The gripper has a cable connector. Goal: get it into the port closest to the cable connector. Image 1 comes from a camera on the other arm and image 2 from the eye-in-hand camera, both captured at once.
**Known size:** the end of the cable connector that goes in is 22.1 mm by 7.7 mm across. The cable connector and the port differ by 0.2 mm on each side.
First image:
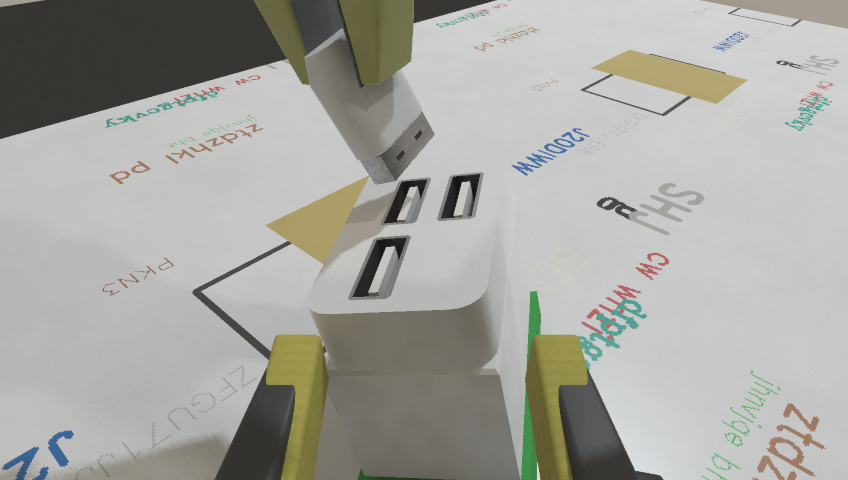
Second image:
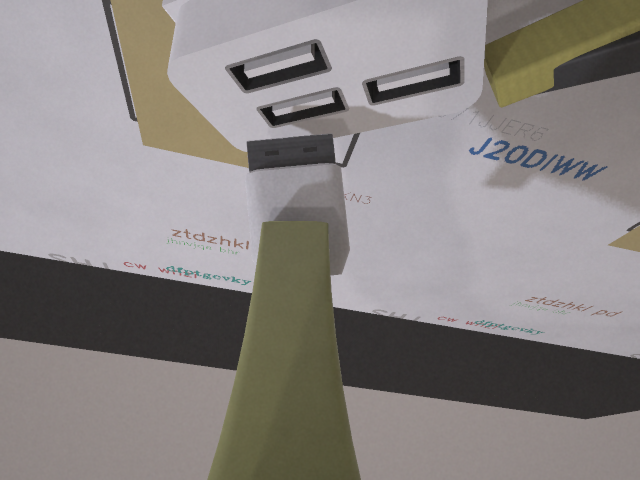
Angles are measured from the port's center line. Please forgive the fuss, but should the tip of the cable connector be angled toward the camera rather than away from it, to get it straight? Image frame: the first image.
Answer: No
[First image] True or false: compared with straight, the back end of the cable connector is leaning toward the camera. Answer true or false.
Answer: false
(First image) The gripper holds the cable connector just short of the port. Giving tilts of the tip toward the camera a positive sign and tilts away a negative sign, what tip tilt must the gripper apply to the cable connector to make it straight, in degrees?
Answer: -4.8°
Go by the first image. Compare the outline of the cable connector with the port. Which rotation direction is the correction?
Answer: Counterclockwise
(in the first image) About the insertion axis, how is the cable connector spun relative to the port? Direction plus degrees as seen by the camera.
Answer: CW 20.5°
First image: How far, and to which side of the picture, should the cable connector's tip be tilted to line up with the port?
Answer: 15.7° to the left
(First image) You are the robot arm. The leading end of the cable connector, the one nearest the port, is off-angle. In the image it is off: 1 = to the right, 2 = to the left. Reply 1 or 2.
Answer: 1
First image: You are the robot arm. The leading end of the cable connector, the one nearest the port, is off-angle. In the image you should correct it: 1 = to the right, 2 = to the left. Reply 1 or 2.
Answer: 2
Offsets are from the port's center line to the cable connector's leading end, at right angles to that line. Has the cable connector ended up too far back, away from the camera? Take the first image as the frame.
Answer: Yes
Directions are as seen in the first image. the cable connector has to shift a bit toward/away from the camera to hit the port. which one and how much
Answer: toward, 2 mm
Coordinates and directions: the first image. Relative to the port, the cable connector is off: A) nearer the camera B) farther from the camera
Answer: B
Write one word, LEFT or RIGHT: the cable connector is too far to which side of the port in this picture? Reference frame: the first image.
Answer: RIGHT
